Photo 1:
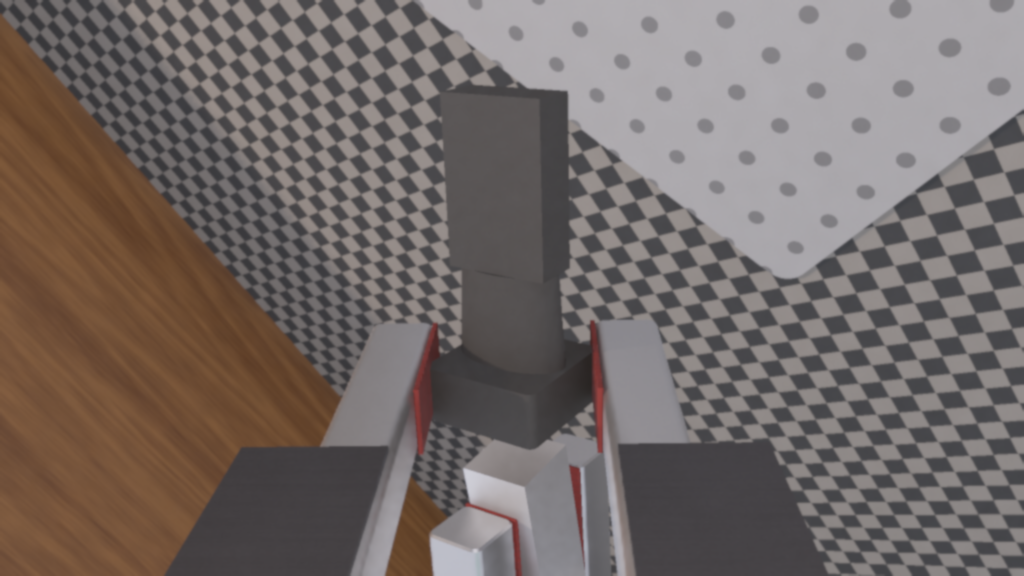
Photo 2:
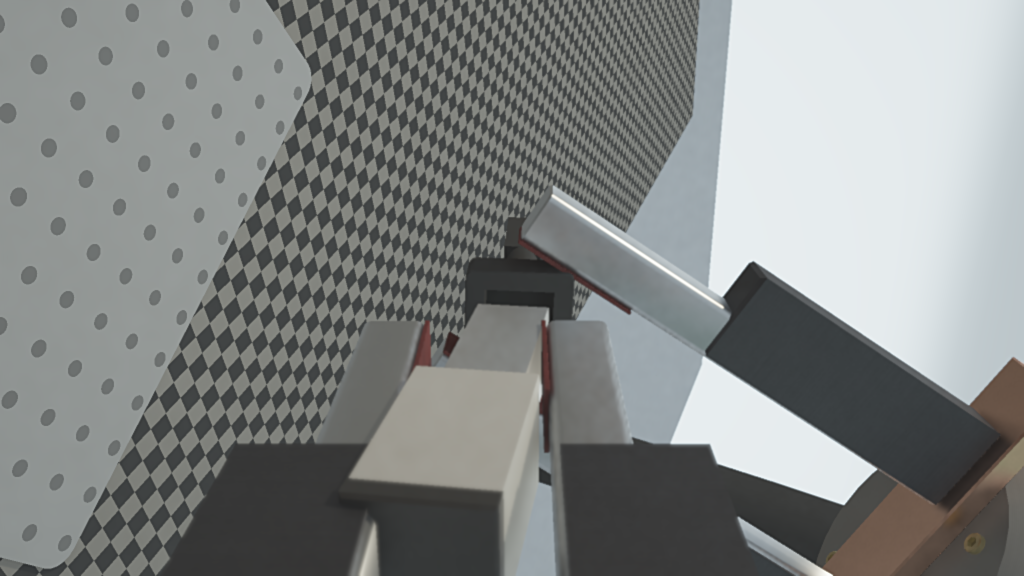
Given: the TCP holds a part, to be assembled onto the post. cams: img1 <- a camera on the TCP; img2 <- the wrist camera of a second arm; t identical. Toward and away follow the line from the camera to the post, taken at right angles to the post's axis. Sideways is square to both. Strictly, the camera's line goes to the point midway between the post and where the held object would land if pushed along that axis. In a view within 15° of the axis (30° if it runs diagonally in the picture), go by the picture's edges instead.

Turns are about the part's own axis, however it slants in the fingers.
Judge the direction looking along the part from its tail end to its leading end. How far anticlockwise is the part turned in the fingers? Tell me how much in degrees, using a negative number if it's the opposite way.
-31

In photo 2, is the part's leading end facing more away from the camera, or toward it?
Toward

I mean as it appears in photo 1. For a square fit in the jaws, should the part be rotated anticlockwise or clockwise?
Anticlockwise

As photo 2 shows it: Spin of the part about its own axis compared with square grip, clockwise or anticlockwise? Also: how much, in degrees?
31 deg anticlockwise

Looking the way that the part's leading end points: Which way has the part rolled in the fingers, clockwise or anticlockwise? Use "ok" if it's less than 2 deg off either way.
Clockwise
